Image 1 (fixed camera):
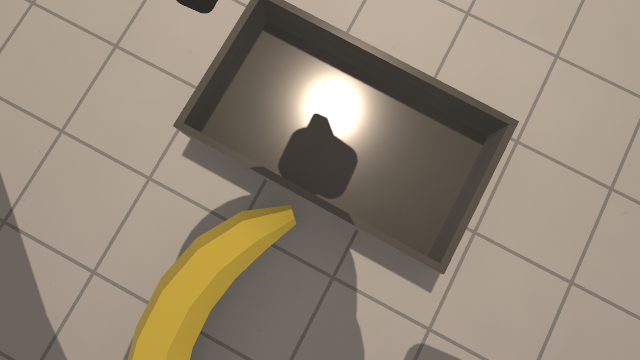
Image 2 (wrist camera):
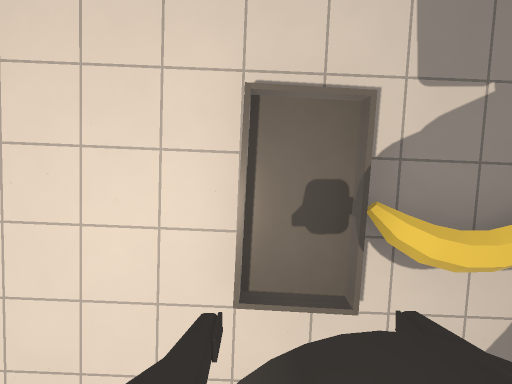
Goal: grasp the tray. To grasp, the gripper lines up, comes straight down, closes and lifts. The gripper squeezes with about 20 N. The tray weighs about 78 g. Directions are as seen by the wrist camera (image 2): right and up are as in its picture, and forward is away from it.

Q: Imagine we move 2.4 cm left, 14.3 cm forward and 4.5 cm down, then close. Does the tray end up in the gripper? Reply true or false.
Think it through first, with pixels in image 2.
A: Open fingertips: (208, 315) and (292, 314)
Their height above the table: 0.8 cm
Way in: clear.
Between the pads: nothing. They close 0.6 cm to the side of it.
Answer: false

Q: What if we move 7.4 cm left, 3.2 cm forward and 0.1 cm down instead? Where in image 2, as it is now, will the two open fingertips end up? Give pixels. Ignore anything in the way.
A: (67, 298) and (207, 297)
